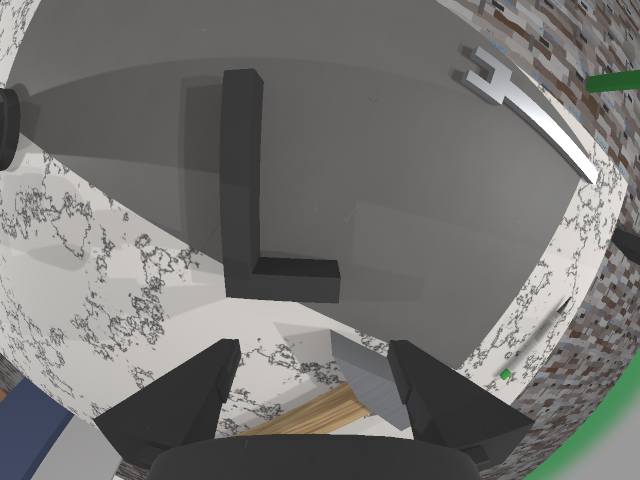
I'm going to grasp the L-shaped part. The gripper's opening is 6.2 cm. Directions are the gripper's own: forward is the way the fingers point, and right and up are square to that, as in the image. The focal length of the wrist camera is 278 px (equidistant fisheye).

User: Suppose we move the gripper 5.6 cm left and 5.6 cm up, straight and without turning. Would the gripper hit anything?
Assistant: No

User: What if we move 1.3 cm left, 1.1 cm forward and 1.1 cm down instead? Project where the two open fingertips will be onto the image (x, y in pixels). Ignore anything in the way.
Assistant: (222, 348) and (351, 352)

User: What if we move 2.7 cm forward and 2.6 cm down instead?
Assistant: (257, 352) and (370, 352)
